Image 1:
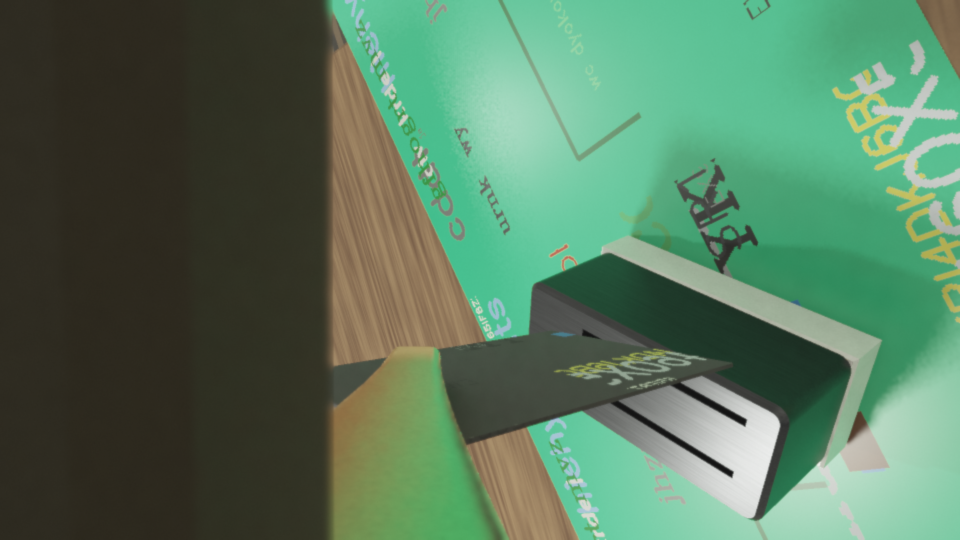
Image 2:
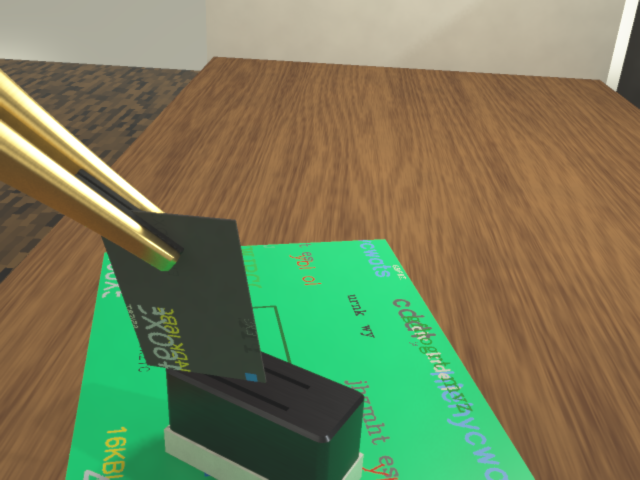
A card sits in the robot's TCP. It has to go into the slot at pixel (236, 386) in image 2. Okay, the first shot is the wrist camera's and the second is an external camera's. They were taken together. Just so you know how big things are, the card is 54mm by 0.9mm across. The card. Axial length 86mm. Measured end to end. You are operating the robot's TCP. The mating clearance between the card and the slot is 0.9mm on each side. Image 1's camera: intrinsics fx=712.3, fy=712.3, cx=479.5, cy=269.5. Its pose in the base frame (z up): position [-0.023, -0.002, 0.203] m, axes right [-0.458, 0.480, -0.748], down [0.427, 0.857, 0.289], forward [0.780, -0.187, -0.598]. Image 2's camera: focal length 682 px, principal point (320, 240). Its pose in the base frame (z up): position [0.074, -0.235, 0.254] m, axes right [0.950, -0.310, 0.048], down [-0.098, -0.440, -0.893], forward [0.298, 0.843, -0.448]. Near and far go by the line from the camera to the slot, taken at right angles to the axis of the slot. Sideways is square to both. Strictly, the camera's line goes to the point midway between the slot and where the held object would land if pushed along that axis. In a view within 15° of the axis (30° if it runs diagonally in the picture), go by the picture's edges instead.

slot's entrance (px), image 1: (656, 373)
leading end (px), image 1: (632, 346)
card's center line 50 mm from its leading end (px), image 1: (492, 376)
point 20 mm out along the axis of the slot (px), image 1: (611, 402)
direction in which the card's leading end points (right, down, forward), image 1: [0.73, -0.05, 0.69]
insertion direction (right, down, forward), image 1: [0.75, -0.29, 0.60]
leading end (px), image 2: (205, 373)
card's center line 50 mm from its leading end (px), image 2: (182, 288)
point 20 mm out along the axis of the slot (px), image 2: (236, 350)
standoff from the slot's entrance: 18.0 mm
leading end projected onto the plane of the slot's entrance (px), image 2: (206, 406)
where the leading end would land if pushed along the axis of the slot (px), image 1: (674, 323)
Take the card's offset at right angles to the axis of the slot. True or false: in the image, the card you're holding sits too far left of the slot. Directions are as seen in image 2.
True
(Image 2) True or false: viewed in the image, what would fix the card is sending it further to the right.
True
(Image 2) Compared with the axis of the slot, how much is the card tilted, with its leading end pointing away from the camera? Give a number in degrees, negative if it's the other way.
12
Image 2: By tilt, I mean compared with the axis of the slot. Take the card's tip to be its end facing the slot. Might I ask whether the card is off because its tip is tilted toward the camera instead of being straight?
No
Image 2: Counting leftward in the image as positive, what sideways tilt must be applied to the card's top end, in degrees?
-8°
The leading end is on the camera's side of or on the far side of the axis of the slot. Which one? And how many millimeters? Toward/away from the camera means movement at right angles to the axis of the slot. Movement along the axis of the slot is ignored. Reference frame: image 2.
camera's side, 12.5 mm
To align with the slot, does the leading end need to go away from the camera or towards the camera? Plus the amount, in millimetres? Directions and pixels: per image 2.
away, 12.5 mm
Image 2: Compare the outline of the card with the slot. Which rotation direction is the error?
Counterclockwise
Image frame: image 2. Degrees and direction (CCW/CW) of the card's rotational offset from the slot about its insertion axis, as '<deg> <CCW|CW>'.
17 CCW
